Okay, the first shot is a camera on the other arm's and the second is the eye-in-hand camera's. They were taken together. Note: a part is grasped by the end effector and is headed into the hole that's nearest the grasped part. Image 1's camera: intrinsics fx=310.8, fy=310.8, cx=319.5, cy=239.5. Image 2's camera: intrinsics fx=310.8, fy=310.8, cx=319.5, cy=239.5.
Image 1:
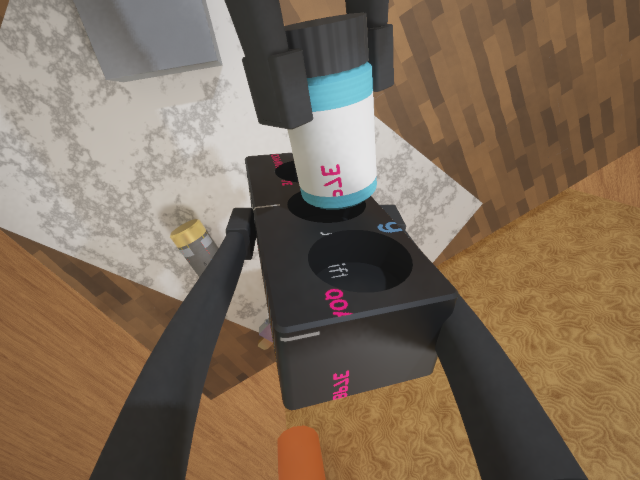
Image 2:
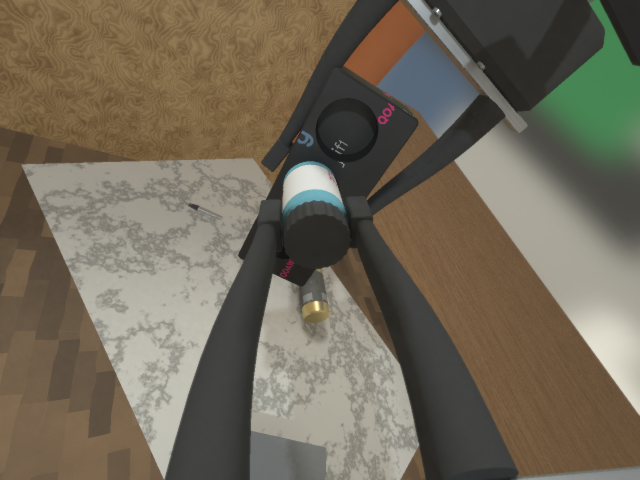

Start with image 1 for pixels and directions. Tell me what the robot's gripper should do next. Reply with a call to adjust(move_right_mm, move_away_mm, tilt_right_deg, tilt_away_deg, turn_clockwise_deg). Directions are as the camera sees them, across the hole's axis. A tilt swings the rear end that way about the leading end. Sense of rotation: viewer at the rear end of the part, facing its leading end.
adjust(-5.3, 4.5, 8, 5, 0)
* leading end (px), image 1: [339, 191]
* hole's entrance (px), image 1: [326, 203]
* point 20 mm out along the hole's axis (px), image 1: [327, 158]
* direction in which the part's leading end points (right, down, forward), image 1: [0.15, 0.77, 0.62]
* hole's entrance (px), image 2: [311, 191]
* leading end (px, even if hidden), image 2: [309, 185]
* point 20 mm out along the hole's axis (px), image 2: [308, 205]
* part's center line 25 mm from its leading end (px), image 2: [312, 206]
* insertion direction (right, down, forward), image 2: [0.08, -0.54, 0.84]
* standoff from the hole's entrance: 8 mm
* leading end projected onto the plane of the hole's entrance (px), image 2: [310, 180]
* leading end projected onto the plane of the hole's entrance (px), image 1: [338, 207]
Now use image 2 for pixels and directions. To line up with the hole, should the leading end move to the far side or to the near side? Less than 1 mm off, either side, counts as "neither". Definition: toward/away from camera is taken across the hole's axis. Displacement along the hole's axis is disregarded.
far side
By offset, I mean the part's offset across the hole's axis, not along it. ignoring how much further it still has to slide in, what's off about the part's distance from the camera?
it's too close
